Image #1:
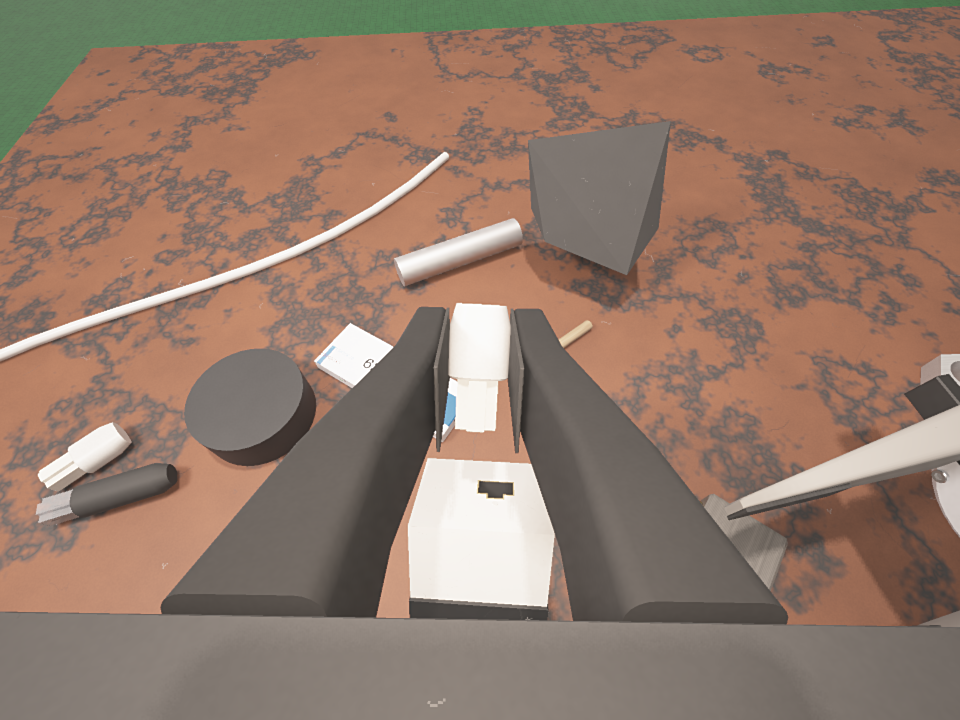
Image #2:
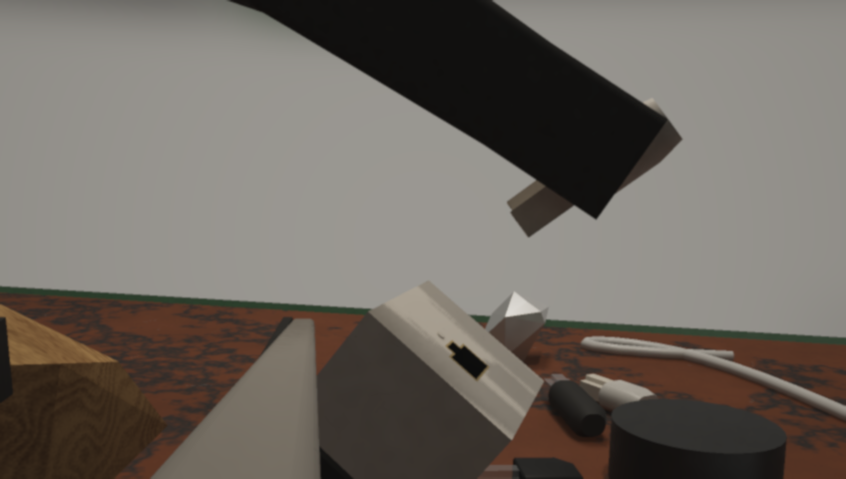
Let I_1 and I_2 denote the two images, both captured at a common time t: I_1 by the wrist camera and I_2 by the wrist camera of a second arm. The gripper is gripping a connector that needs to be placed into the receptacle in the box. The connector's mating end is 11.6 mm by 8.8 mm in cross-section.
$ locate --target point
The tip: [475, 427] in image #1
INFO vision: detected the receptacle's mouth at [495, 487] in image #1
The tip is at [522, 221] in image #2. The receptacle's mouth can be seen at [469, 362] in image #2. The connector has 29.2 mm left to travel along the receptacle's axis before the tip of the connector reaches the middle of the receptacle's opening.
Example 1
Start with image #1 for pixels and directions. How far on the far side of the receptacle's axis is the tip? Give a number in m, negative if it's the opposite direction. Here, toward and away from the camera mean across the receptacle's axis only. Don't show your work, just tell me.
-0.0108
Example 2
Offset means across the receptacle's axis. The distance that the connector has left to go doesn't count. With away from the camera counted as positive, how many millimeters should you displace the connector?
10.8 mm
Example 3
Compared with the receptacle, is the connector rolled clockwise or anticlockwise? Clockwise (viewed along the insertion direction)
Anticlockwise
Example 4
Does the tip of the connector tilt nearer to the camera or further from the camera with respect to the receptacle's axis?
Nearer
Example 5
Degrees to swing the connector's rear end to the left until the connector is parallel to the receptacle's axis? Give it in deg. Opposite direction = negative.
1
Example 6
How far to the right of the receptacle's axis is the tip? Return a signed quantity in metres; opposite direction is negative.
-0.0072
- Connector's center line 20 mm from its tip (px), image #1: [478, 360]
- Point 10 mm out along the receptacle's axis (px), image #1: [496, 462]
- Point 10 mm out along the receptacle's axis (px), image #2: [499, 327]
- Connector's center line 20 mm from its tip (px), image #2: [600, 166]
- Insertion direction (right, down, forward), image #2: [-0.60, 0.76, 0.25]
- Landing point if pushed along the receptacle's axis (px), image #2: [439, 321]
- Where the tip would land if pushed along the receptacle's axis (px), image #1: [473, 507]
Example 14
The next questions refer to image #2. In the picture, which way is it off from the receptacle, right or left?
left
